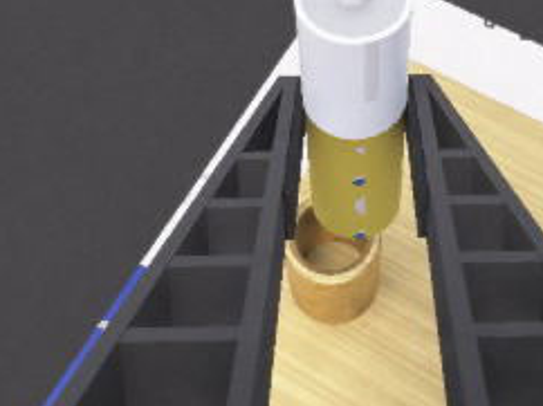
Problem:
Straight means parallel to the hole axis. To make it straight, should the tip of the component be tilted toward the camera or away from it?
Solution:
The tip should be tilted 8° away from the camera.
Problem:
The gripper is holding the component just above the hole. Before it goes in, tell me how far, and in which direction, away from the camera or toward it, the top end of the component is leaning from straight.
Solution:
8 degrees, away from the camera
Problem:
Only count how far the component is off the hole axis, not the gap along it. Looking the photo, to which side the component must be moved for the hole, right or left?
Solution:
Left
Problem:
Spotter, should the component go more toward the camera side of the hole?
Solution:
No
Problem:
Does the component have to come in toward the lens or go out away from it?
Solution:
out
